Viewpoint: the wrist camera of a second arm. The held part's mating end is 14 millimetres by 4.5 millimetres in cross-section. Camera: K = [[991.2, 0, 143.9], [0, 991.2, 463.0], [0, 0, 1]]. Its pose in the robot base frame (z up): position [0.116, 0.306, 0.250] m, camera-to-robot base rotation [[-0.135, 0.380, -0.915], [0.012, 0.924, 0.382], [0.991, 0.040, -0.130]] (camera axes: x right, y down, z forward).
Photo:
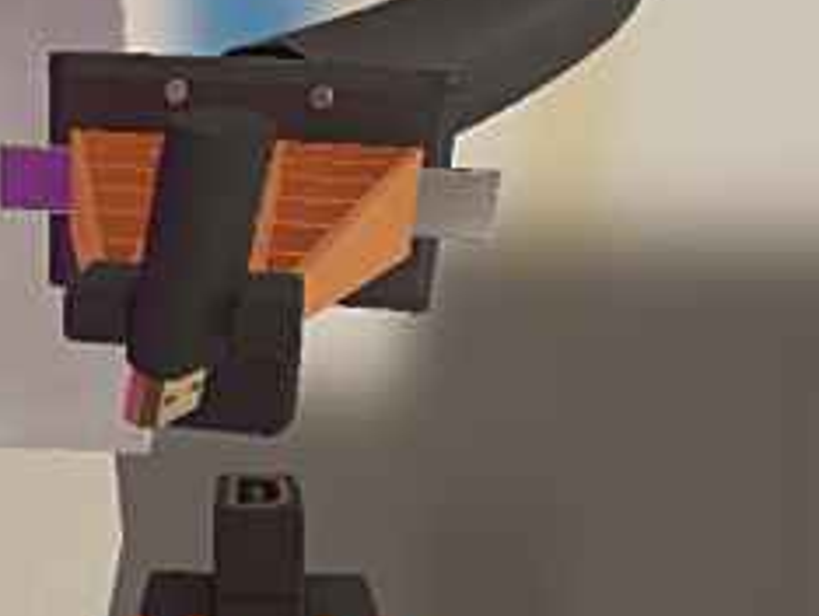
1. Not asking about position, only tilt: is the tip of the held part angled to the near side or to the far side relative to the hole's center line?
far side
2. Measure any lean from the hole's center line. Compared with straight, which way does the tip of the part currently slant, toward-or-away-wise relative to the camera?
Away from the camera
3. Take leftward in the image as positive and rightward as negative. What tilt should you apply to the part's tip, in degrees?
-11°
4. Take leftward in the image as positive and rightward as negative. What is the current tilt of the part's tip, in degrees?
11°
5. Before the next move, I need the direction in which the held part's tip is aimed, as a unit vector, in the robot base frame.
[-0.18, 0.96, -0.19]
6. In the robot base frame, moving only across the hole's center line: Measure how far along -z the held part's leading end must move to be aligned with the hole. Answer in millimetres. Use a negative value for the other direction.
-14
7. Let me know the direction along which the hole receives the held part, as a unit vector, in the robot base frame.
[0.19, 0.98, 0.03]
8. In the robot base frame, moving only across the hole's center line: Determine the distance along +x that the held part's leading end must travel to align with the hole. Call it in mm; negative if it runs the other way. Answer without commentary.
+21
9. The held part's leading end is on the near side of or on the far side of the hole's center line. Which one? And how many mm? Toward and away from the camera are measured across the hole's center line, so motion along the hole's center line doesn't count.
far side, 22 mm
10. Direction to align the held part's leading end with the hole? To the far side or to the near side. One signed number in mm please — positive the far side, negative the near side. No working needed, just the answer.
-22
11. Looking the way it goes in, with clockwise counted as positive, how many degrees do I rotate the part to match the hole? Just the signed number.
-32
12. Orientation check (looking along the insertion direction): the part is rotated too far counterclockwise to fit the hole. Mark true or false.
False
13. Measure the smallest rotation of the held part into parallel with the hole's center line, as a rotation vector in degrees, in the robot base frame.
[13, -2, -21]
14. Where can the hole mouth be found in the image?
(258, 490)
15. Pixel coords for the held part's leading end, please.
(164, 411)
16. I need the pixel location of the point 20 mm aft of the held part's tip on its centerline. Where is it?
(189, 286)
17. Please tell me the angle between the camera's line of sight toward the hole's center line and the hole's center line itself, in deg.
77 degrees
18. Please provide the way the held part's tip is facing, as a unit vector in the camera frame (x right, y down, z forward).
[-0.16, 0.81, 0.56]
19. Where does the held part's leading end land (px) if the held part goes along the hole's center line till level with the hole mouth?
(165, 455)
